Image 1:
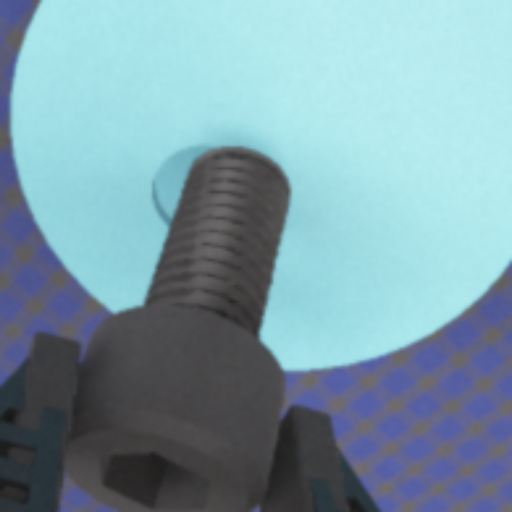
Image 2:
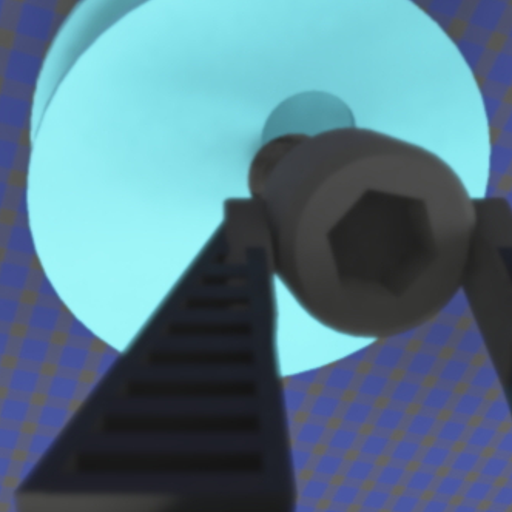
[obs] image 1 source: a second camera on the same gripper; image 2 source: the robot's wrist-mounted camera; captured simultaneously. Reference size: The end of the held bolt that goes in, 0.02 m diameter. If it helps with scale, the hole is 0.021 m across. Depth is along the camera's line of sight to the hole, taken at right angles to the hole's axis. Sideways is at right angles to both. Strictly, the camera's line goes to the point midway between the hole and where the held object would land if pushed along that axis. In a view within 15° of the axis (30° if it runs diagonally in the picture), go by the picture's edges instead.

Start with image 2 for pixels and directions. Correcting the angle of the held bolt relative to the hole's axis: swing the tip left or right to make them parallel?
Right
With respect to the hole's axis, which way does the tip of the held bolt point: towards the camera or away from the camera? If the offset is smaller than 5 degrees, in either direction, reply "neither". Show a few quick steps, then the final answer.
Tip at x=290, y=178
50 mm back along its center line: x=356, y=225
If it were straight, that would be at x=351, y=313
The difference has a component of 67.9 px towards the camera
At about 4.78 px/mm, that's 67.9 / 4.78 = 14.2 mm
Its back end leans asin(14.2 / 50) = 16° that way, so its tip points away from the camera
=> Away
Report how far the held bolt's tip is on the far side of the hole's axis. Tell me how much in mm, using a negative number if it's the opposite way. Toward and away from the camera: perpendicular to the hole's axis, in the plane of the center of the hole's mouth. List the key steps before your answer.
Image 2: tip at x=290, y=178, hole at x=308, y=136
Image 1: tip at x=240, y=184, hole at x=205, y=194
Let g be the gap along the axis, d the offset away from image 2's camera, and s the offset to the right in image 2
s ≈ -7.4 mm
In image 2 it looks 6.1 mm out along the axis: 0.48 g + 0.88 d + 0.03 s = 6.1
In image 1 it looks -3.4 mm out along the axis: 0.42 g - 0.87 d + 0.26 s = -3.4
Solving: g = 5.3 mm, d = 4.3 mm
=> 4.3
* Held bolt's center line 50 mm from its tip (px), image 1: x=177, y=403
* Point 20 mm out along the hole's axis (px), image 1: x=194, y=241
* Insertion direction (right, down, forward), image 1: [0.13, -0.65, 0.75]
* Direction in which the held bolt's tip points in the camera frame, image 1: [0.24, -0.83, 0.51]
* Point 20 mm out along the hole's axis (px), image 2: x=331, y=178
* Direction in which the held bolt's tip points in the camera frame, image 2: [-0.13, -0.24, 0.96]
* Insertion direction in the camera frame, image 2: [-0.13, -0.54, 0.83]
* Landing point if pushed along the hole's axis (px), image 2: x=285, y=167
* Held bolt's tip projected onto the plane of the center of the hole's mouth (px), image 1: x=242, y=173
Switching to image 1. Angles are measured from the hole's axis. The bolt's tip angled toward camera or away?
toward
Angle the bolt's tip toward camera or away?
away
